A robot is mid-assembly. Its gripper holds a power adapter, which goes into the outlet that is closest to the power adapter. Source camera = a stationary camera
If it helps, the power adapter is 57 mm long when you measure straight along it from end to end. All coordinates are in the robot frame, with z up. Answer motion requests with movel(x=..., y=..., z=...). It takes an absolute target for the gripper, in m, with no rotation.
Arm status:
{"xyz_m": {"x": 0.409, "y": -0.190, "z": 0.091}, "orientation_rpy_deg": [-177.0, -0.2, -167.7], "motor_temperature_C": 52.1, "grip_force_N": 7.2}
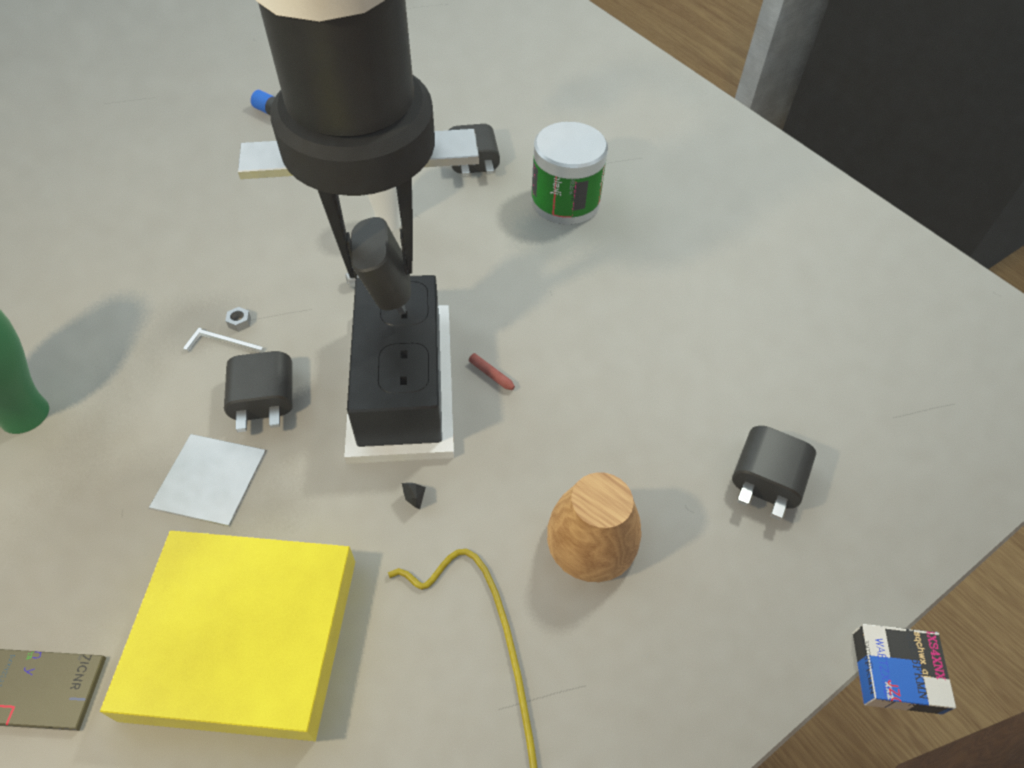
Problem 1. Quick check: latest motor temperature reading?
52.1 C
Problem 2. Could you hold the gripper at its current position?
movel(x=0.409, y=-0.190, z=0.091)
